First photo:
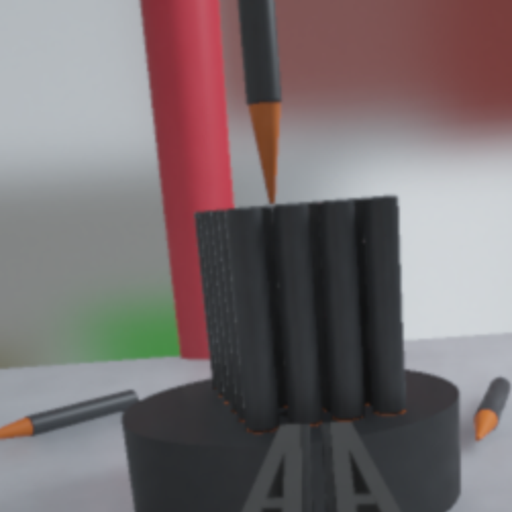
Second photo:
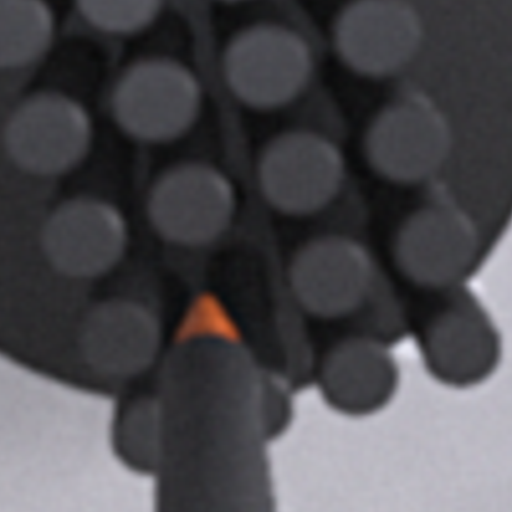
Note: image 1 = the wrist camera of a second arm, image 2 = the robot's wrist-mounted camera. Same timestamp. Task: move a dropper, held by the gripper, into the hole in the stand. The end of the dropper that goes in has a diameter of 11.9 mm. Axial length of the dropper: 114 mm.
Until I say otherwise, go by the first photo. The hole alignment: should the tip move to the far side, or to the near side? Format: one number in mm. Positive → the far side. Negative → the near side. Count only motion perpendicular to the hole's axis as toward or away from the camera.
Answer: -1.5

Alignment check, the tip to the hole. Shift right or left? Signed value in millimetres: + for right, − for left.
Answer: 2.5

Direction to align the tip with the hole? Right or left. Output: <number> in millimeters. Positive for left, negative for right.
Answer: -2.5

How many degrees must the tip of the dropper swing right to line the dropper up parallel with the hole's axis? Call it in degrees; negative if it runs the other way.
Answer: 0

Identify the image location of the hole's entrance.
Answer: x=295, y=413

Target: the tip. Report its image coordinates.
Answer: x=272, y=203

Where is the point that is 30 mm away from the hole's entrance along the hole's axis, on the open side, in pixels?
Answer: x=289, y=338

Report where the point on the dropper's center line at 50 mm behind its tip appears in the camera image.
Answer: x=260, y=55

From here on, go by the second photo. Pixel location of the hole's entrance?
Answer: x=212, y=197

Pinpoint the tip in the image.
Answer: x=204, y=303

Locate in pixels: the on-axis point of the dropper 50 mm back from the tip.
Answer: x=210, y=419

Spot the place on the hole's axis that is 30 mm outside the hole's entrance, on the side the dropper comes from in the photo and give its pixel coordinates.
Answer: x=215, y=232

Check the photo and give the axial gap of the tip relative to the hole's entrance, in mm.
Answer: 80.2 mm

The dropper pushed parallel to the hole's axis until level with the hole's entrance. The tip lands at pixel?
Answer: x=198, y=190

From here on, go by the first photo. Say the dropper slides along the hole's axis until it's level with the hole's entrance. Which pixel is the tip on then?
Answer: x=288, y=412

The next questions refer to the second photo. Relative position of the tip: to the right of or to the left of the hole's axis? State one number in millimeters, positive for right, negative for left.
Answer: -2.7

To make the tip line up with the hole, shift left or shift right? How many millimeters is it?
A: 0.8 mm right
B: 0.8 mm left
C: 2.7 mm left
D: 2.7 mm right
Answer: D
